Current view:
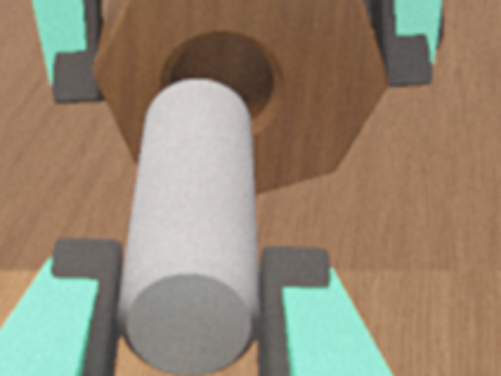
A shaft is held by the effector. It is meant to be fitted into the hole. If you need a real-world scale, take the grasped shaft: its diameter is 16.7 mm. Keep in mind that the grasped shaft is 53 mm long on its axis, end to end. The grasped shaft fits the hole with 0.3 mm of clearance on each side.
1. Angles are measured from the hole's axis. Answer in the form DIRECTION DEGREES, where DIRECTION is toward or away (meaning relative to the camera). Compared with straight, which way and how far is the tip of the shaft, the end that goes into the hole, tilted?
away 4
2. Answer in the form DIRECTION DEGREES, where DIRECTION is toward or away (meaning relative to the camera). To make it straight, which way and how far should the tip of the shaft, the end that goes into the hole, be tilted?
toward 4
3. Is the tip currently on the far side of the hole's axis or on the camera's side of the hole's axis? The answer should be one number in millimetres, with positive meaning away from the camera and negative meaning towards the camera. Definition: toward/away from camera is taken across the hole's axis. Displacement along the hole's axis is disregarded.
+3.0
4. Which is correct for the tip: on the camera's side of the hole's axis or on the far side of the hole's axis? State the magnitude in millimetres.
Far side, 3.0 mm
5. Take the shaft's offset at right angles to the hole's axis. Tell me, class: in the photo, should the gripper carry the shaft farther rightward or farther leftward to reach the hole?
It should carry it farther rightward.
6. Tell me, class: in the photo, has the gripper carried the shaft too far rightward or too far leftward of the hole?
It has carried it too far leftward.
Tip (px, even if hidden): x=198, y=124
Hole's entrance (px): x=222, y=88
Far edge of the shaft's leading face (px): x=197, y=163
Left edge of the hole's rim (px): x=169, y=86
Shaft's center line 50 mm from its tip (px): x=189, y=310
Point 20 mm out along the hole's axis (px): x=221, y=151
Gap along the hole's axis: 7.1 mm
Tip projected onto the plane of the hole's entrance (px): x=199, y=103
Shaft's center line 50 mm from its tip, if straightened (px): x=188, y=335
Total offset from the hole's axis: 4.7 mm
